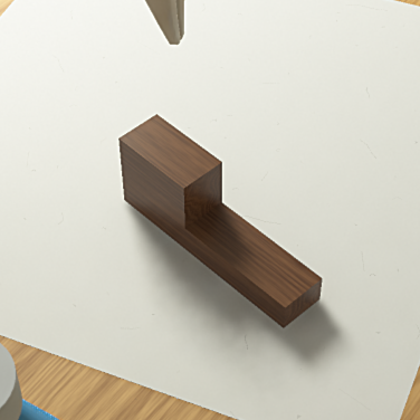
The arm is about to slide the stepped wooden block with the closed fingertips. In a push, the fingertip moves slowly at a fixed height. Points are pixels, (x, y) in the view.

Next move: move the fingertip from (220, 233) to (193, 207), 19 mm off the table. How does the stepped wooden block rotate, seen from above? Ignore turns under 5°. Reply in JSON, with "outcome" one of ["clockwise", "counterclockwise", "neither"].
{"outcome": "neither"}
